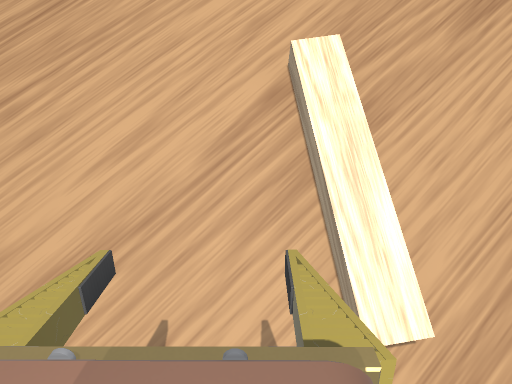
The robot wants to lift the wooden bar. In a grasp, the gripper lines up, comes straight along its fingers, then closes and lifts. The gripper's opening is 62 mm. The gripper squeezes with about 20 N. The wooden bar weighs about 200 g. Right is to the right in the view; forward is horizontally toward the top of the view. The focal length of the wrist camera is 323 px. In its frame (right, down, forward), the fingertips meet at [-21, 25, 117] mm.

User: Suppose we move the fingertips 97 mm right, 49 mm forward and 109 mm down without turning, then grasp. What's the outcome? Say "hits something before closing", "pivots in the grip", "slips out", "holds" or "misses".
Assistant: holds
